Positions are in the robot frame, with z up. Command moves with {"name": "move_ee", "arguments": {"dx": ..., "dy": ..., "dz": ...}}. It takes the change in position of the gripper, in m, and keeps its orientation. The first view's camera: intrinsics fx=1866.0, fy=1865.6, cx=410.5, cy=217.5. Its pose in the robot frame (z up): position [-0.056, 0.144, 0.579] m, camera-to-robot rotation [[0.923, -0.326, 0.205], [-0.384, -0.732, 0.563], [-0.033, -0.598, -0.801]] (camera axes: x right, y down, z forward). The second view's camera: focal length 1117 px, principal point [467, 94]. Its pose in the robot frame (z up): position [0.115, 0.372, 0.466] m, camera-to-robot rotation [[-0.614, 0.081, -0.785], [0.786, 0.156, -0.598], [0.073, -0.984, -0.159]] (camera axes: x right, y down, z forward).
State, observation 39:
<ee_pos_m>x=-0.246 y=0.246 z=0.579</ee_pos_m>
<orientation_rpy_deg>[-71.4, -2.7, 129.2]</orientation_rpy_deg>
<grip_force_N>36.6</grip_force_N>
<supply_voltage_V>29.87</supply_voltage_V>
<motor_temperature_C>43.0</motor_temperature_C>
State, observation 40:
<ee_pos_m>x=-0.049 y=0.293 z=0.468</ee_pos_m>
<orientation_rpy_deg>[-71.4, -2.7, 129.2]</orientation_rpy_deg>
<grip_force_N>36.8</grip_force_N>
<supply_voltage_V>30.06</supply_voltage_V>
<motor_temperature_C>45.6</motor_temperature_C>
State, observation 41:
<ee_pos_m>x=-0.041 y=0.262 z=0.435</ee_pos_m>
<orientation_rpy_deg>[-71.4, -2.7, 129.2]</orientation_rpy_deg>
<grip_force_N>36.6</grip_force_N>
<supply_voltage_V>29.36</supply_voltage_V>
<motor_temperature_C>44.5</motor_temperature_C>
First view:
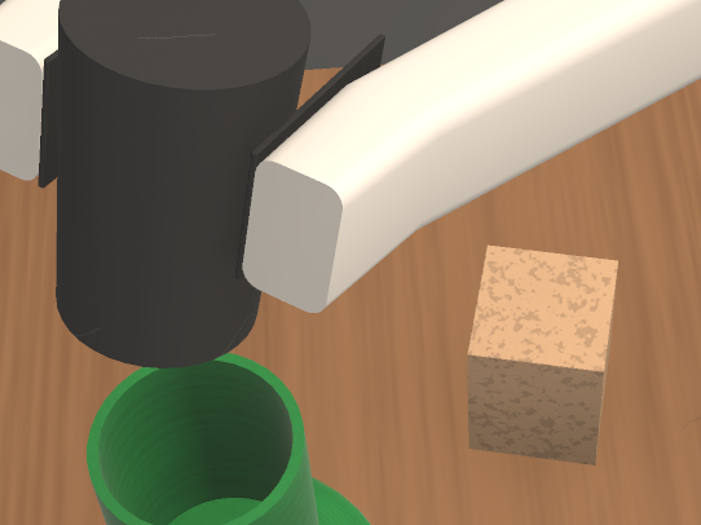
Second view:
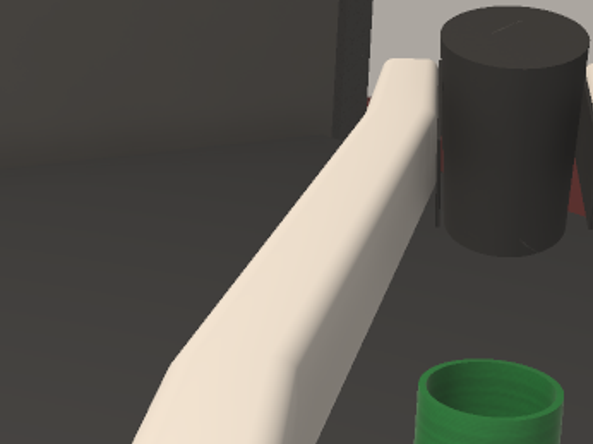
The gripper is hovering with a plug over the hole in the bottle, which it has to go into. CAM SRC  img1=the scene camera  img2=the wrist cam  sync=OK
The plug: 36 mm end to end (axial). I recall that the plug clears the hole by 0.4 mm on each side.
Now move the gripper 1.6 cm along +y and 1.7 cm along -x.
{"name": "move_ee", "arguments": {"dx": -0.017, "dy": 0.016, "dz": 0.000}}
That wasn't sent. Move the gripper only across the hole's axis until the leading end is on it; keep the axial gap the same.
{"name": "move_ee", "arguments": {"dx": 0.000, "dy": 0.000, "dz": 0.000}}
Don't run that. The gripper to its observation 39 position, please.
{"name": "move_ee", "arguments": {"dx": -0.205, "dy": -0.016, "dz": 0.144}}
